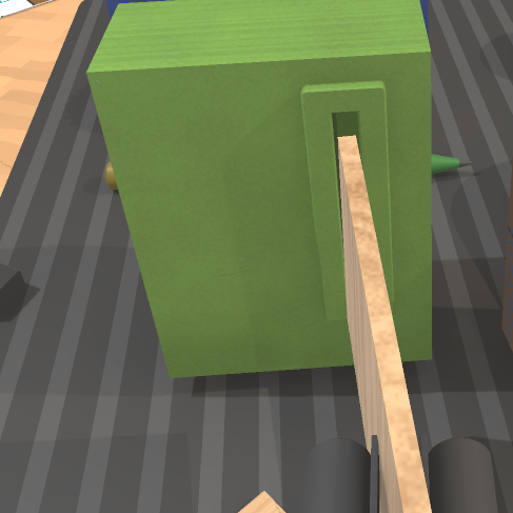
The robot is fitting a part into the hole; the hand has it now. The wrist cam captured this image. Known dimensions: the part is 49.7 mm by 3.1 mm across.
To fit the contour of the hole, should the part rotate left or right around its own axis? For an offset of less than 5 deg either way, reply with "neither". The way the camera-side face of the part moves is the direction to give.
neither

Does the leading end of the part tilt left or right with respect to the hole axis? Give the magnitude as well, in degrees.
left, 5.3 deg

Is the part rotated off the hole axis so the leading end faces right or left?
left

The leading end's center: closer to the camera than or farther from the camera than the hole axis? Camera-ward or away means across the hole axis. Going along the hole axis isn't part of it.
closer

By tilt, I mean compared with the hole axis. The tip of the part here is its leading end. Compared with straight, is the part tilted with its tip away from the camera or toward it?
It's tilted with its tip toward the camera.

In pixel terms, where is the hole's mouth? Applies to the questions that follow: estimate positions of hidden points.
x=352, y=215

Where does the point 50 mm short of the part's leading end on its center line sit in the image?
x=393, y=485

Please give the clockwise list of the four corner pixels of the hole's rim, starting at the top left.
x=331, y=114, x=357, y=112, x=369, y=301, x=347, y=303

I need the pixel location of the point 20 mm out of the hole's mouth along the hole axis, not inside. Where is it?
x=355, y=282

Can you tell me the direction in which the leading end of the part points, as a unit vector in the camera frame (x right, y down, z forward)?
[-0.15, -0.63, 0.76]

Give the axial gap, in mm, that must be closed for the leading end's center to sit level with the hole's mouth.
16 mm

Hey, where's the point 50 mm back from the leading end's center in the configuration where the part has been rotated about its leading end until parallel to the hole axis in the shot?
x=361, y=470

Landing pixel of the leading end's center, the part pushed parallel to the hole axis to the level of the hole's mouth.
x=348, y=185

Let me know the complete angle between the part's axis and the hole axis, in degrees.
7.6 deg
